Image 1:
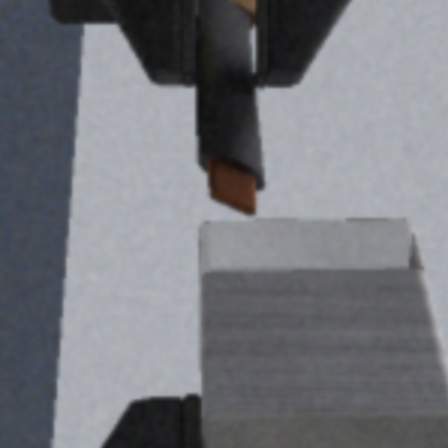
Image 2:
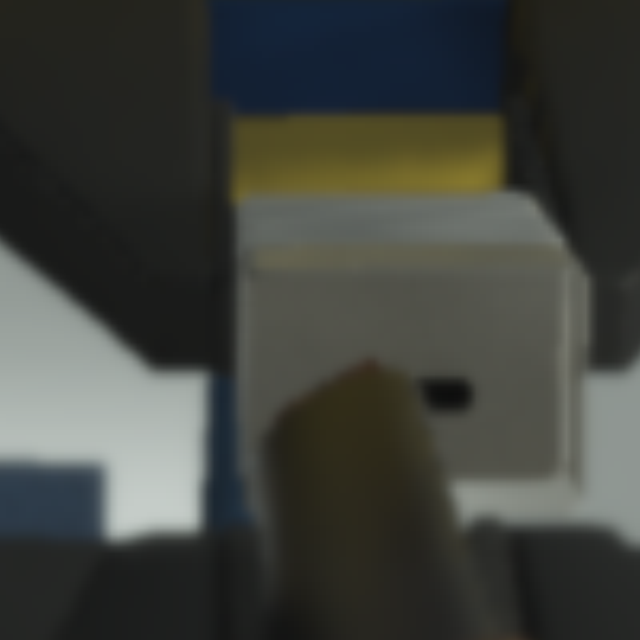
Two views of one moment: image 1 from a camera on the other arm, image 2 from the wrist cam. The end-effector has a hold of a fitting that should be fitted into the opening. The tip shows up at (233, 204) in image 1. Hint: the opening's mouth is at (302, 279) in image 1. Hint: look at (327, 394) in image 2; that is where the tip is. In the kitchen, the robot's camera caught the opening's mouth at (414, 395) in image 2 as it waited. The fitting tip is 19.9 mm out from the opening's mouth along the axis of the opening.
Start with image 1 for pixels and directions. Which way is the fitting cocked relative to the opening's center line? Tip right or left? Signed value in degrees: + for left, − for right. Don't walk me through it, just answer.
0.0
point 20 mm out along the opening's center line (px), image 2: (446, 491)
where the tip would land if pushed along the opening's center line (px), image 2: (310, 310)
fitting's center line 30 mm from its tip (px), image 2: (364, 580)
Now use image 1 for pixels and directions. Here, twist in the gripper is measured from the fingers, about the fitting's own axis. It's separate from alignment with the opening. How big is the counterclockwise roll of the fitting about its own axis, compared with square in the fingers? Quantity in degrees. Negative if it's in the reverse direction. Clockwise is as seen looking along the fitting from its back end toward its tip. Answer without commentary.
+30.6
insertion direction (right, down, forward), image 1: [0.01, 0.58, -0.81]
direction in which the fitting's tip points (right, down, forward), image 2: [0.04, -0.18, 0.98]
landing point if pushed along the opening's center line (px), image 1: (240, 319)
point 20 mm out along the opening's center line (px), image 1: (288, 165)
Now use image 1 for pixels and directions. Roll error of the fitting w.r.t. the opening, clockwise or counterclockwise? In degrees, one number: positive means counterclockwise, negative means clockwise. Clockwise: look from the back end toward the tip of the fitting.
+30.9
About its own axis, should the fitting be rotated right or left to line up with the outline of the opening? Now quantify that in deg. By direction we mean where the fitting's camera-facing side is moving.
left, 30.9°
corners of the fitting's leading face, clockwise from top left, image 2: (268, 413), (373, 352), (386, 374), (282, 435)
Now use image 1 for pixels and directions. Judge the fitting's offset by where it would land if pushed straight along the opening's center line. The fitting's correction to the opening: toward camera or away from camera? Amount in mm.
Toward camera, 4.7 mm.
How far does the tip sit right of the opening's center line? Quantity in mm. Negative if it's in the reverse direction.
-6.7
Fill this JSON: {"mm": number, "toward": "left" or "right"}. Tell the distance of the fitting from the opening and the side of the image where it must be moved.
{"mm": 6.7, "toward": "right"}
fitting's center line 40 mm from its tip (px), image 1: (223, 37)
